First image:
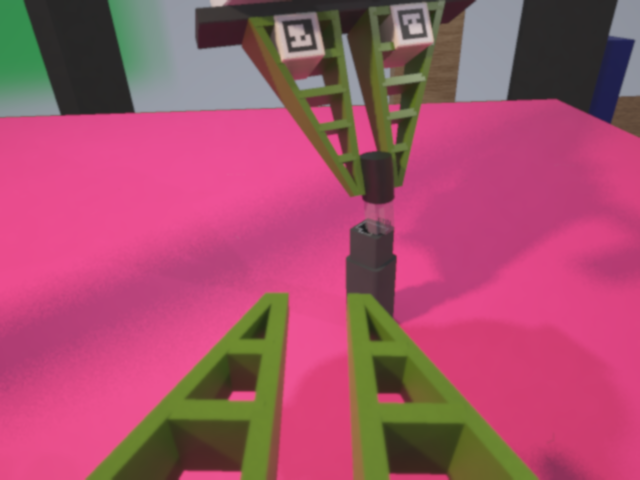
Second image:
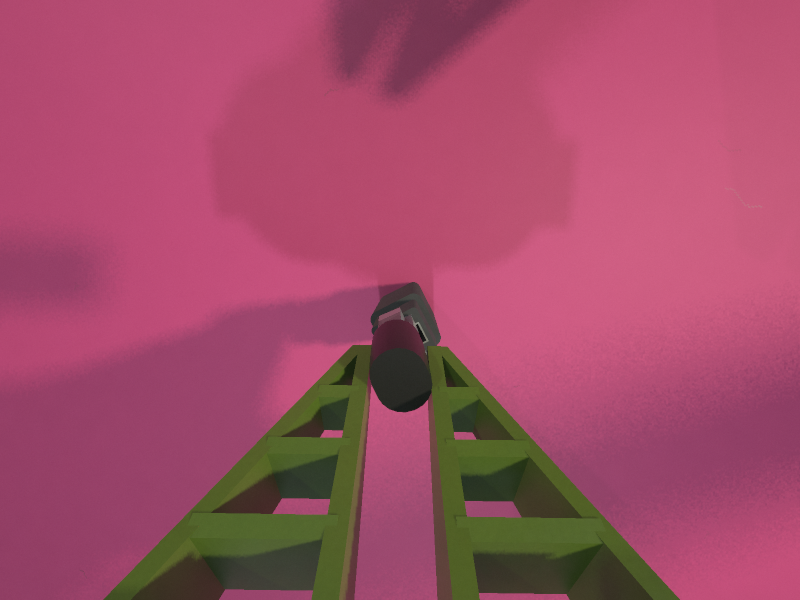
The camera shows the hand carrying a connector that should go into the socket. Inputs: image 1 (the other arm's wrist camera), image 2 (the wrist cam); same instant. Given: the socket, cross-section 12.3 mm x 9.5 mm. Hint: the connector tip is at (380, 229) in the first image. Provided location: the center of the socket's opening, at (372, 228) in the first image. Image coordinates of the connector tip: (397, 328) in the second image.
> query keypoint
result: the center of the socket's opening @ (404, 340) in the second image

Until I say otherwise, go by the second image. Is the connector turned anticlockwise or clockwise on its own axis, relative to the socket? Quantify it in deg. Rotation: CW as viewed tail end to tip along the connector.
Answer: Clockwise, 4 degrees

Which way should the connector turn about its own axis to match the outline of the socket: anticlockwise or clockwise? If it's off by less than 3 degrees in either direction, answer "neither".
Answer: Anticlockwise

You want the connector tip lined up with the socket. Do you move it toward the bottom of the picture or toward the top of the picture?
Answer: Down

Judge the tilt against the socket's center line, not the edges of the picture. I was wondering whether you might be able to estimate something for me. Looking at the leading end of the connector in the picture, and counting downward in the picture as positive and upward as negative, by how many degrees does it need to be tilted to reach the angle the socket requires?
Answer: +5°

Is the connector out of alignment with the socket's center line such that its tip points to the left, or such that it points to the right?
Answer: Left

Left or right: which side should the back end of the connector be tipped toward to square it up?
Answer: Left
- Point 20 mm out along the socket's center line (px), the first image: (373, 188)
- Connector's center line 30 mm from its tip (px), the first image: (376, 166)
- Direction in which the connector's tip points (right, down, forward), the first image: [0.12, 0.89, 0.44]
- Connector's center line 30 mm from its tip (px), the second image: (400, 370)
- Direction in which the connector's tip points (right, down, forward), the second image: [-0.03, -0.23, 0.97]
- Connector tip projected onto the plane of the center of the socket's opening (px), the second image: (397, 328)
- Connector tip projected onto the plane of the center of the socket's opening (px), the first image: (380, 230)
